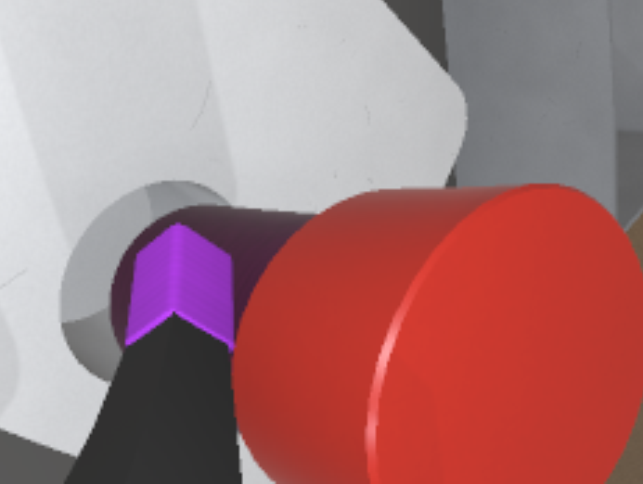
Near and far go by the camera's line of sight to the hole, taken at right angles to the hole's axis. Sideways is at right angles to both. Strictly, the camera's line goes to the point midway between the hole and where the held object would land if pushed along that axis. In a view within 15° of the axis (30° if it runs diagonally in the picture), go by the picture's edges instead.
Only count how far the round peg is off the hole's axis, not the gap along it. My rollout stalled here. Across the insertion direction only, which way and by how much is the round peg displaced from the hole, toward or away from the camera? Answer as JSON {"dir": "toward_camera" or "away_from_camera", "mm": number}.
{"dir": "away_from_camera", "mm": 2}

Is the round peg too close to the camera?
No.

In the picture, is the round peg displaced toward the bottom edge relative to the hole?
No

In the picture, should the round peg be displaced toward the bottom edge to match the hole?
Yes

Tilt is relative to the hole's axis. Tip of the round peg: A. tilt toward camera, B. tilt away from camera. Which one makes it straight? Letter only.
A

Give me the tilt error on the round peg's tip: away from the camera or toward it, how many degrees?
Away from the camera, 16°

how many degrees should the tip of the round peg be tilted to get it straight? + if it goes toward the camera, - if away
+16°

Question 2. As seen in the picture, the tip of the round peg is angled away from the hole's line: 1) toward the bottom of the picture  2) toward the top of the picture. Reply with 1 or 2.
1

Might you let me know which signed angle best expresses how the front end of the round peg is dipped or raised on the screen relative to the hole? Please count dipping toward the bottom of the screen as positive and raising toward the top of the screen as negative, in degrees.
+4°
